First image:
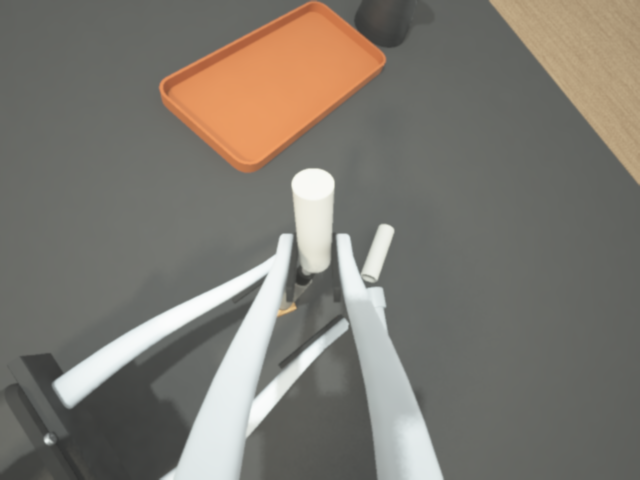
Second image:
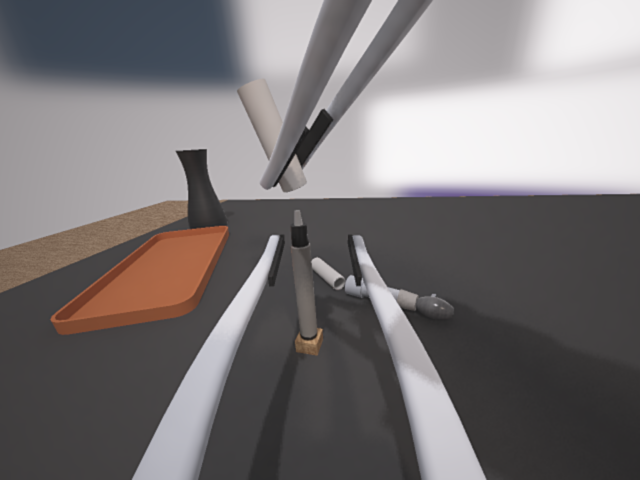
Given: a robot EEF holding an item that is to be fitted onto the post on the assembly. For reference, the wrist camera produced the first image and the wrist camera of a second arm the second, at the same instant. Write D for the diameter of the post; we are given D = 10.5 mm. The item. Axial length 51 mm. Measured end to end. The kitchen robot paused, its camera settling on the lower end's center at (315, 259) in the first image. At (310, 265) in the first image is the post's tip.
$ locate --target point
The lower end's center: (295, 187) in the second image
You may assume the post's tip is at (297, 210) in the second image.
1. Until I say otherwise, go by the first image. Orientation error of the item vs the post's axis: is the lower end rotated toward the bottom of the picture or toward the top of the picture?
down

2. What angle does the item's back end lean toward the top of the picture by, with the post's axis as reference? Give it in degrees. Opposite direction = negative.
10.8

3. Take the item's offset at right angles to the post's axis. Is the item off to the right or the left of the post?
It's off to the left.

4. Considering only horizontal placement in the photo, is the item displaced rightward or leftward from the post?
It's displaced leftward.

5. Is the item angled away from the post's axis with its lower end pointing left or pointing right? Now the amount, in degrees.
14.5° right

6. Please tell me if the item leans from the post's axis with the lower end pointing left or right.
right

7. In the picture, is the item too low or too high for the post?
It's too low in the picture.

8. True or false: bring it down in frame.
False
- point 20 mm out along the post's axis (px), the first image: (321, 251)
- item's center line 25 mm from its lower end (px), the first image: (314, 228)
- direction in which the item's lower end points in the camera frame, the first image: [0.00, 0.55, 0.83]
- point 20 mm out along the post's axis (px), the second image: (293, 174)
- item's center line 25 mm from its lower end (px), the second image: (275, 141)
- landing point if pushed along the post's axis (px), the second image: (297, 211)
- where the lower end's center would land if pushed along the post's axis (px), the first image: (308, 268)

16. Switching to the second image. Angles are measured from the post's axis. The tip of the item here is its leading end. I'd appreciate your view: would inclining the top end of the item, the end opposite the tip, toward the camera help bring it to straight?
No

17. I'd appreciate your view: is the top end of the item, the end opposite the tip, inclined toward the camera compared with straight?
Yes
